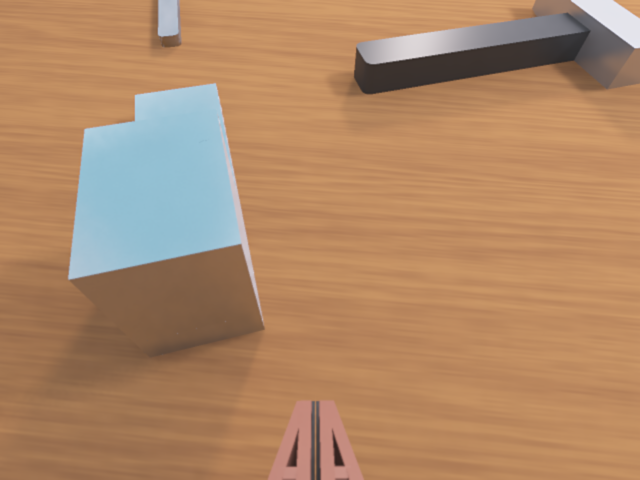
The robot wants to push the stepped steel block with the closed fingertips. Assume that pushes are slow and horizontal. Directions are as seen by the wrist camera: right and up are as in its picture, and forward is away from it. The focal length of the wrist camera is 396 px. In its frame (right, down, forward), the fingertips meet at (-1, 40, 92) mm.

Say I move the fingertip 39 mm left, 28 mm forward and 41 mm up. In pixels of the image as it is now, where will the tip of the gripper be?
(188, 238)

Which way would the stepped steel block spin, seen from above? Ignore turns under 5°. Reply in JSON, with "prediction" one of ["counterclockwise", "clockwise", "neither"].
{"prediction": "neither"}

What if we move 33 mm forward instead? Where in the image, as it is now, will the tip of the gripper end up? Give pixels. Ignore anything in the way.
(316, 367)

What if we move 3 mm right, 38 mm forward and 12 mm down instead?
(325, 397)

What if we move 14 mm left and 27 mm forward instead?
(270, 373)

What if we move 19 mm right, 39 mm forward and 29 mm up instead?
(374, 274)
